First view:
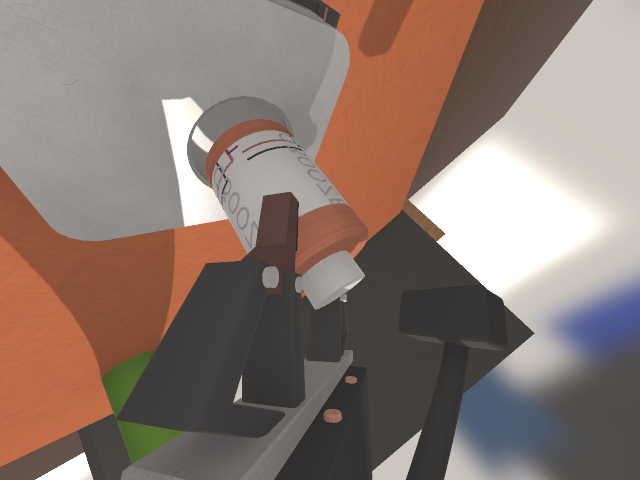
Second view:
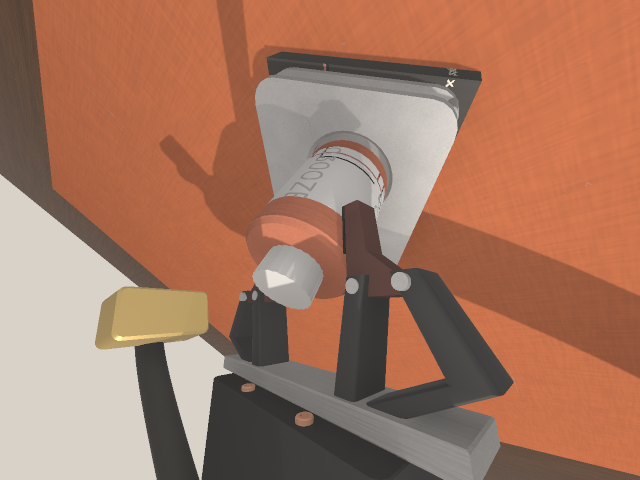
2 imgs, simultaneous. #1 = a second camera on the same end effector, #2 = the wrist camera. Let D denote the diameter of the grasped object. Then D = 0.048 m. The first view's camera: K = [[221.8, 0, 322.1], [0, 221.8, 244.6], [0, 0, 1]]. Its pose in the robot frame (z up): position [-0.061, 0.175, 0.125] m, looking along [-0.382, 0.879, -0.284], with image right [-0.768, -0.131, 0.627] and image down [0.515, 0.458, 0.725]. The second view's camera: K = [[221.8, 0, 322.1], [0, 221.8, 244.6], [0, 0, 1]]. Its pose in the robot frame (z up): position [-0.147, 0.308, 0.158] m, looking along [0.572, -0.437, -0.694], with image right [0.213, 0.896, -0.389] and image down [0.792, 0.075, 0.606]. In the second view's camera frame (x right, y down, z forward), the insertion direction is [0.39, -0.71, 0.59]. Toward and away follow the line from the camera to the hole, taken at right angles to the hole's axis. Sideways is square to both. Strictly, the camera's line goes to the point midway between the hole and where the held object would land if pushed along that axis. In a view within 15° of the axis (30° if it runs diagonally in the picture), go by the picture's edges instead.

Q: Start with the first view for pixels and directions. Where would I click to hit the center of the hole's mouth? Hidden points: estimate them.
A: (246, 153)
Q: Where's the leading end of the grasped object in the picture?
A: (253, 162)
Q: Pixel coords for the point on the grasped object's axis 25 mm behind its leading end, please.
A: (276, 196)
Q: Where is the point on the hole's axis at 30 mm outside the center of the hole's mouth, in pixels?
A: (272, 193)
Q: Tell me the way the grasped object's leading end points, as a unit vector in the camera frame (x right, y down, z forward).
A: [-0.54, -0.78, 0.33]
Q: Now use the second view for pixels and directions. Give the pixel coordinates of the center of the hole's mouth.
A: (346, 177)
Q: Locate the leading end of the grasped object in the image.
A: (346, 180)
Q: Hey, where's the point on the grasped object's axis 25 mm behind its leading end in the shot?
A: (331, 205)
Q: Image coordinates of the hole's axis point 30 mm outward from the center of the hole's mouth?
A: (327, 207)
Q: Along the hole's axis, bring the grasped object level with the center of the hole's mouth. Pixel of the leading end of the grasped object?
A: (349, 175)
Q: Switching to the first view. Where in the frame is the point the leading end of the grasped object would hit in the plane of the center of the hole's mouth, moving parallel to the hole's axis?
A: (249, 156)
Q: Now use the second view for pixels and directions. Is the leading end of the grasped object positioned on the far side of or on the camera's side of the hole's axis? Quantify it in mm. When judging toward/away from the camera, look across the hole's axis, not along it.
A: 2 mm to the camera's side
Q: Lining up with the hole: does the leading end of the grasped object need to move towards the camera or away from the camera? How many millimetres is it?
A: 2 mm away
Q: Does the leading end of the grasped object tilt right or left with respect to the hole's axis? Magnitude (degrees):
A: 1 degree left
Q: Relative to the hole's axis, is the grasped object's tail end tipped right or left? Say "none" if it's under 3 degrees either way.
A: none
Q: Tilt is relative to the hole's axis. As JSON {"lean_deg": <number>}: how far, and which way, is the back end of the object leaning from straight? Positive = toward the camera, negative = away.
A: {"lean_deg": 3}
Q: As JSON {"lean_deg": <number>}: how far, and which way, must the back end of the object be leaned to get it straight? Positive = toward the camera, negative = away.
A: {"lean_deg": -3}
